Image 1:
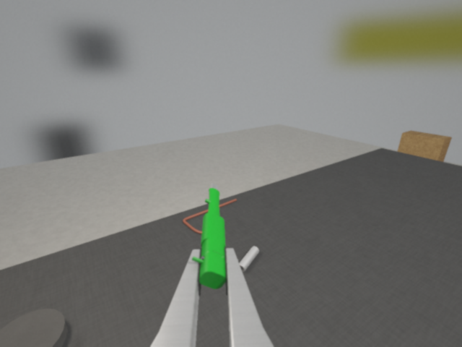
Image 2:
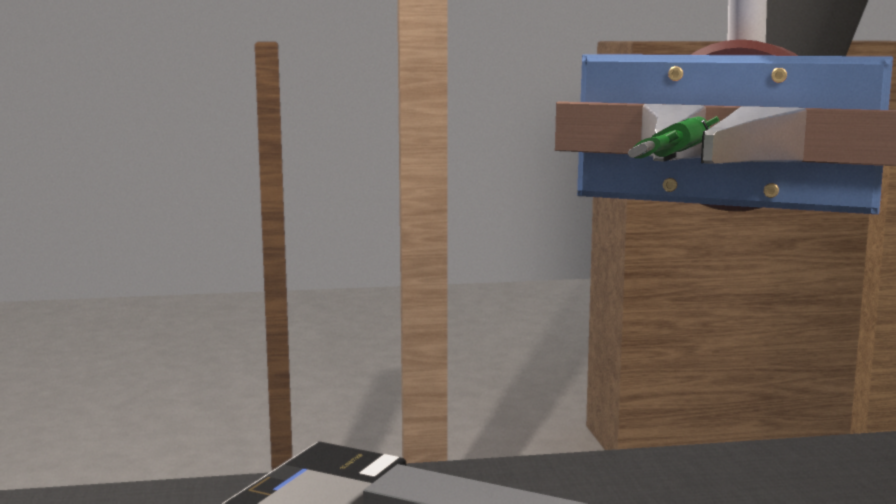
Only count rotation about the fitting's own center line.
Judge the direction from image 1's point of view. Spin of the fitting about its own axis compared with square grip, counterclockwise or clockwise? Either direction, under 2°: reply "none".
clockwise
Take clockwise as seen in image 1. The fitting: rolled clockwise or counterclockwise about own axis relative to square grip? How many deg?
30° clockwise
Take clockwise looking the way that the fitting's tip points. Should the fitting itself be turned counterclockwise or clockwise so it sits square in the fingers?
counterclockwise
